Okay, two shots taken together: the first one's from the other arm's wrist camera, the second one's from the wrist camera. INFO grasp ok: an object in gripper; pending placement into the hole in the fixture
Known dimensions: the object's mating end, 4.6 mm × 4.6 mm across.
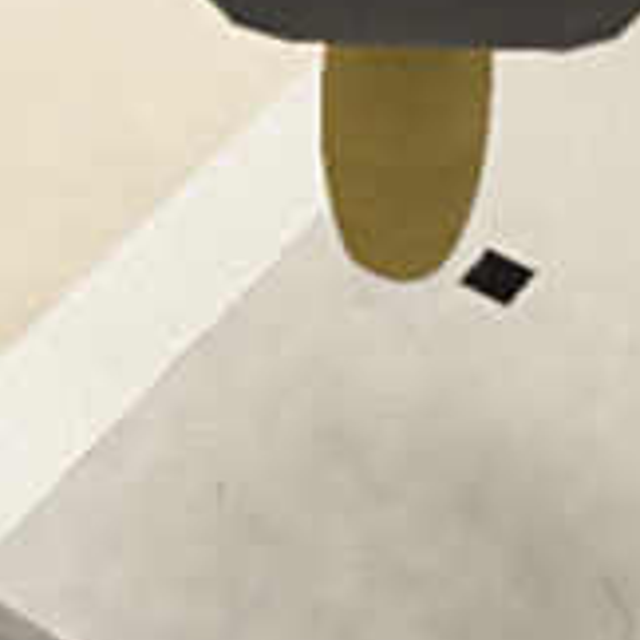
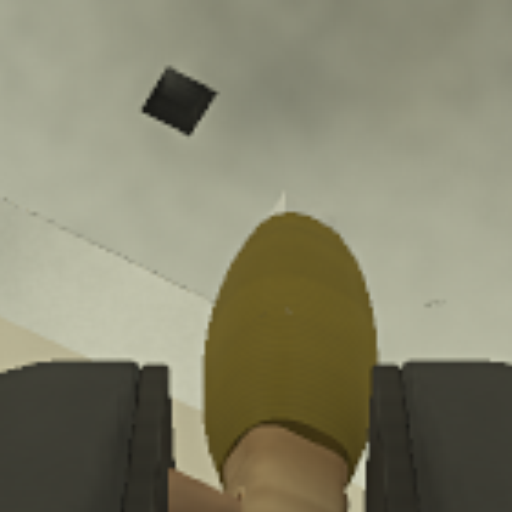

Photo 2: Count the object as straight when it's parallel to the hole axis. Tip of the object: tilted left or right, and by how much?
Right by 2°
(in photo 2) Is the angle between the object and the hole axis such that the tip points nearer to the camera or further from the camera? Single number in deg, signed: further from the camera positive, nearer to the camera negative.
1
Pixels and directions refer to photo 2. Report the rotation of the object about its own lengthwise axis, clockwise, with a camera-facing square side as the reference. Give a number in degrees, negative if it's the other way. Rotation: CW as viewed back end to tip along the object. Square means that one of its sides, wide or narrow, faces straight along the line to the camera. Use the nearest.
29
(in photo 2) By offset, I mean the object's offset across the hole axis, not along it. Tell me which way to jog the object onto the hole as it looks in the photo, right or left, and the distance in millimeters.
Left, 10 millimeters
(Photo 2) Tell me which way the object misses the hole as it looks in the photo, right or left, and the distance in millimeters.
Right, 10 millimeters
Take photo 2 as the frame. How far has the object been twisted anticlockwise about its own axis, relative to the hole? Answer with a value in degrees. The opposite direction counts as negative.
1
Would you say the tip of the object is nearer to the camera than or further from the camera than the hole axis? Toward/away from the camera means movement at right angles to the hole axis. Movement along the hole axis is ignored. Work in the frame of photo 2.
further
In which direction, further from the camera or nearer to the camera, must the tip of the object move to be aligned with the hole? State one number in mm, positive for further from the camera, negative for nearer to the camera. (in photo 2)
-7
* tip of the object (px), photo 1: (398, 299)
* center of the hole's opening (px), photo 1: (497, 277)
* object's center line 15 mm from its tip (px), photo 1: (403, 153)
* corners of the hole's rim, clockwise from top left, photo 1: (488, 247), (538, 271), (507, 308), (456, 283)
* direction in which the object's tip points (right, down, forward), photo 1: [-0.02, 0.76, 0.65]
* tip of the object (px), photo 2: (295, 223)
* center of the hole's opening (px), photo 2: (178, 101)
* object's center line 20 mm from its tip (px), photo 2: (290, 357)
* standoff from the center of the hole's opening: 8 mm
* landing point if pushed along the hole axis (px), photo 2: (294, 181)
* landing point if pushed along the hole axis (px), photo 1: (397, 364)
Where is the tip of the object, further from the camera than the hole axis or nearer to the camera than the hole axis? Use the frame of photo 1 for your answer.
nearer
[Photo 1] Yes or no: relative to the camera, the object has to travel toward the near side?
No
